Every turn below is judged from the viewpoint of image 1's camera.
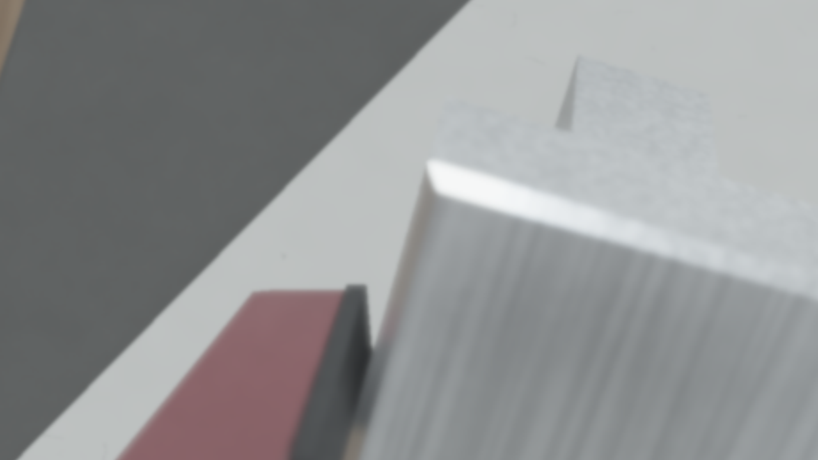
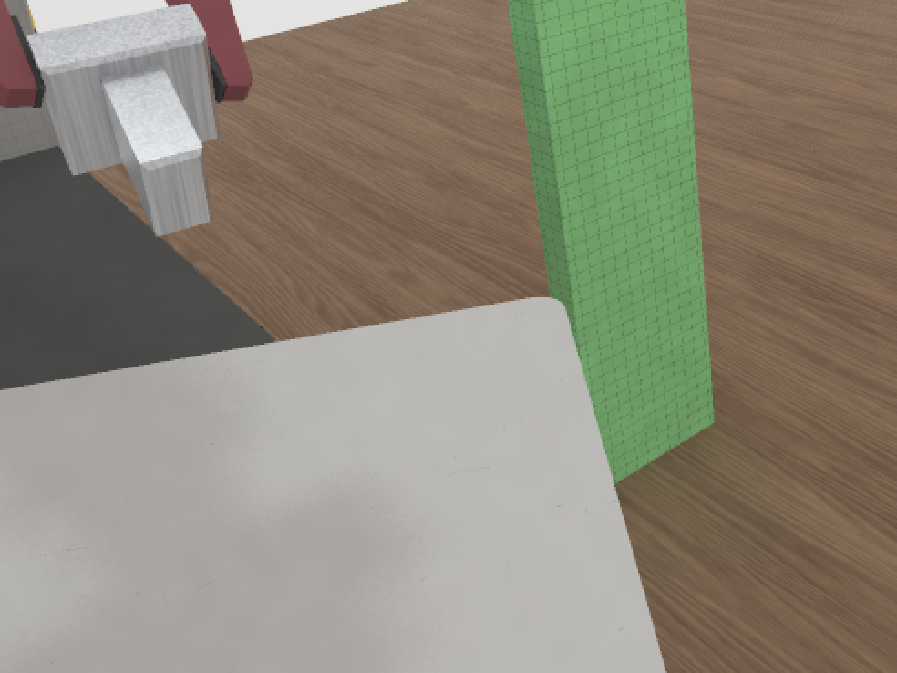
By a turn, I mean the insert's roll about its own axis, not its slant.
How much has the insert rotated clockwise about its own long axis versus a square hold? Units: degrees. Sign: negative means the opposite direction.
18
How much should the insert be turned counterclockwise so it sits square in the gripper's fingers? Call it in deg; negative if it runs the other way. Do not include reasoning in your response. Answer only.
18
